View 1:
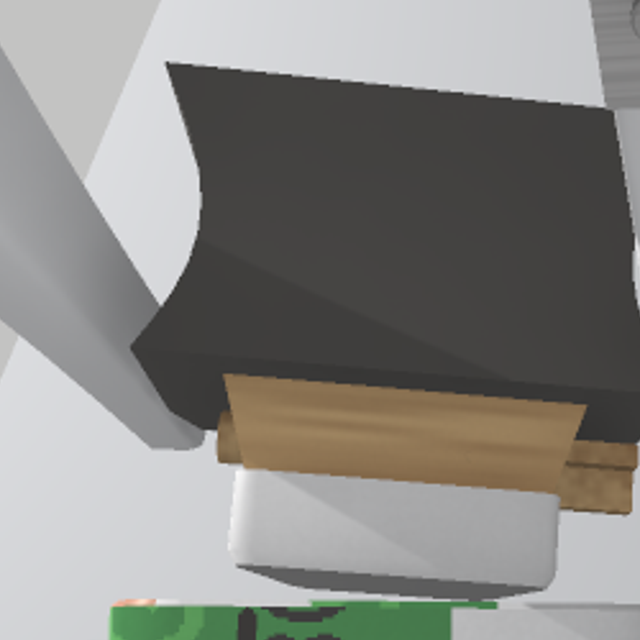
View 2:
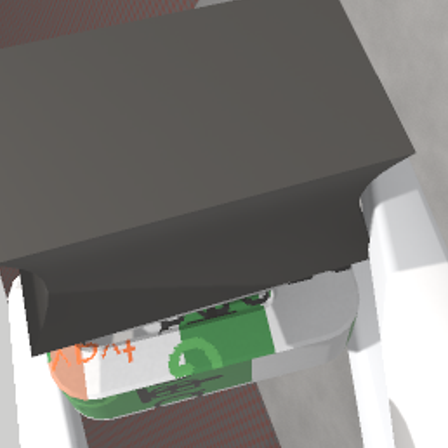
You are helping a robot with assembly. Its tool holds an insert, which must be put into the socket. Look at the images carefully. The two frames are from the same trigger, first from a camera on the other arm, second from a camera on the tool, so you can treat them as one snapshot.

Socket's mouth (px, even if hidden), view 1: (351, 609)
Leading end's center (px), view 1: (391, 586)
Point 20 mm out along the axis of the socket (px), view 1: (356, 428)
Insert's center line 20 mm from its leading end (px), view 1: (405, 407)
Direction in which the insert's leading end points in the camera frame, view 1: [-0.07, 0.98, -0.18]
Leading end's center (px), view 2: (191, 263)
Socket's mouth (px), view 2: (168, 273)
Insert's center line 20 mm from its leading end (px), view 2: (188, 209)
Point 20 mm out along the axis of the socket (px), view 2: (157, 229)
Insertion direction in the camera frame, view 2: [0.00, 0.59, 0.81]
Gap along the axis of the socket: 3 mm
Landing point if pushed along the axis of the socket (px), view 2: (192, 269)
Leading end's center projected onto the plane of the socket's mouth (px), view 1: (390, 610)
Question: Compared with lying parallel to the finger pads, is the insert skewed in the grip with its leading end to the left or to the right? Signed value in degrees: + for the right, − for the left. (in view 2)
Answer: 0.0
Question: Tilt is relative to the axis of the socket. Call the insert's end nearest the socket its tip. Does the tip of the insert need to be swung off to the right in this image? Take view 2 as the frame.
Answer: Yes.
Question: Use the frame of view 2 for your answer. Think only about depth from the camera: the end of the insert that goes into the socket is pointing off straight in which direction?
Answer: Toward the camera
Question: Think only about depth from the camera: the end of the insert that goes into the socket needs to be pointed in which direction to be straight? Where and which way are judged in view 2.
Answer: Away from the camera
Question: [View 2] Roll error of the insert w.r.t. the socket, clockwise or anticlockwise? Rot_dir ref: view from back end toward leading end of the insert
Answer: Anticlockwise
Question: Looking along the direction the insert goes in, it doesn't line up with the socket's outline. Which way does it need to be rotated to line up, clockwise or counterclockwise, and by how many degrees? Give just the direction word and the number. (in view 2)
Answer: clockwise 3.6
